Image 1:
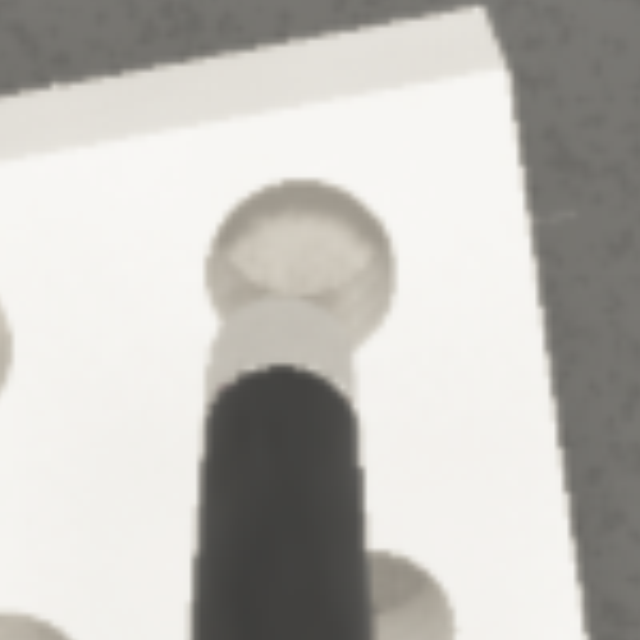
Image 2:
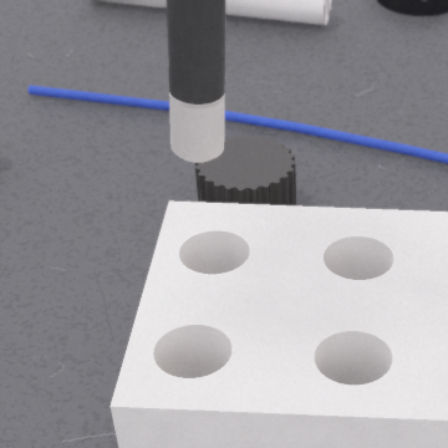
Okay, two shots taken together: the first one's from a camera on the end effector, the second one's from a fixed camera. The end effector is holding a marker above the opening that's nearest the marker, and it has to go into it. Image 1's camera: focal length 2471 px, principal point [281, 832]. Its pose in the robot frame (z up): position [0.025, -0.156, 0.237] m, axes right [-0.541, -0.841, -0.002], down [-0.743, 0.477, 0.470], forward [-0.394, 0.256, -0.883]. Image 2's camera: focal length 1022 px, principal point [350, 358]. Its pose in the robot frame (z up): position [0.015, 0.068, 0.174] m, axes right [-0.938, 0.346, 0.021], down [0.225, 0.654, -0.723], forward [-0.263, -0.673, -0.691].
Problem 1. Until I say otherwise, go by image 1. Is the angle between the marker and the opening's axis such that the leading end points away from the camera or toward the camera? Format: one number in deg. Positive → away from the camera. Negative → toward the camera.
-4.4
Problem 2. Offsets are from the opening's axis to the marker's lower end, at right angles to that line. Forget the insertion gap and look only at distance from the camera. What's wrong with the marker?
Too close to the camera.
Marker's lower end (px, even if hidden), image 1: [281, 363]
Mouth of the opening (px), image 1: [301, 275]
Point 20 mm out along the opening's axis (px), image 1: [302, 342]
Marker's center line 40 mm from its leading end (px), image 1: [281, 599]
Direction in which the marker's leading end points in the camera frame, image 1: [0.00, -0.54, 0.84]
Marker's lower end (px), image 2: [197, 150]
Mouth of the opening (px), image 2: [214, 251]
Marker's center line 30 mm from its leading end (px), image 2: [196, 22]
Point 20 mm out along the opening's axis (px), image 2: [208, 182]
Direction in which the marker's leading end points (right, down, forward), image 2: [-0.10, 0.71, 0.70]
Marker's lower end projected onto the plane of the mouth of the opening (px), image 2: [207, 255]
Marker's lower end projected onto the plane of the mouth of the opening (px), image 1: [281, 263]
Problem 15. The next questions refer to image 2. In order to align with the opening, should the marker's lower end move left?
No
